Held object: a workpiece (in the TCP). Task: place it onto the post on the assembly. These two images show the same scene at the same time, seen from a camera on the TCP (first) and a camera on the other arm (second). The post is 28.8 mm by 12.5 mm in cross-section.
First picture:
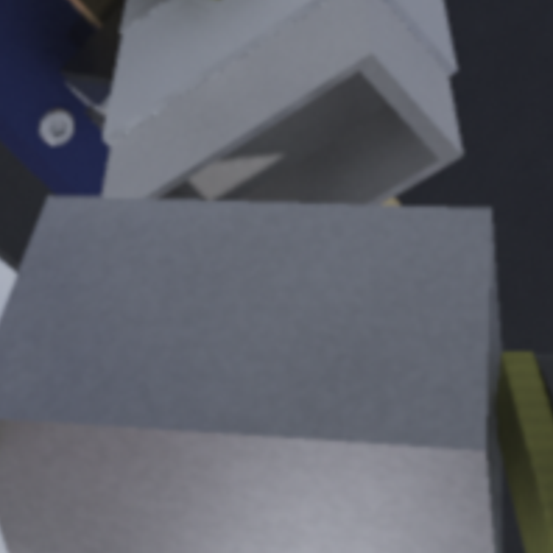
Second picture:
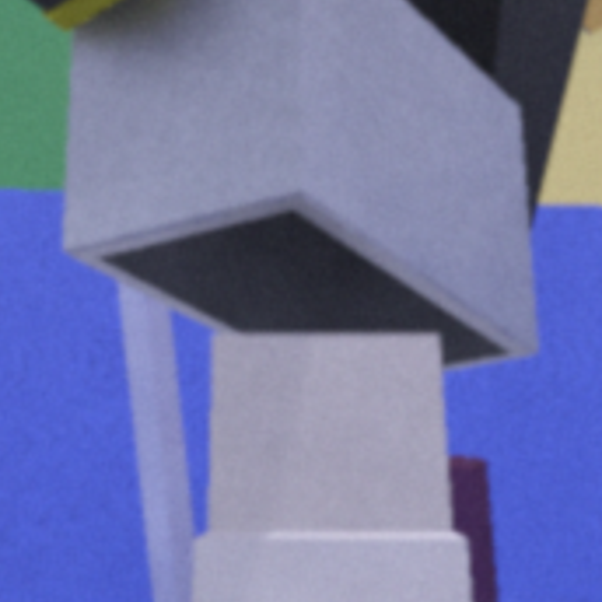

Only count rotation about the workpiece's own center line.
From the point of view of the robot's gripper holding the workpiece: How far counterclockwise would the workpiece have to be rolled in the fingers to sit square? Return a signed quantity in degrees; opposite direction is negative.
-9
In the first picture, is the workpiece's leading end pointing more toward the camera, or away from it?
Away
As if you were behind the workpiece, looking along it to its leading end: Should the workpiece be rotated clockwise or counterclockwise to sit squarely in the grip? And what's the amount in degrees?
Clockwise, 9°
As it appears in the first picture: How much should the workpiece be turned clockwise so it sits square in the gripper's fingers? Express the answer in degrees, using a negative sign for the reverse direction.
9
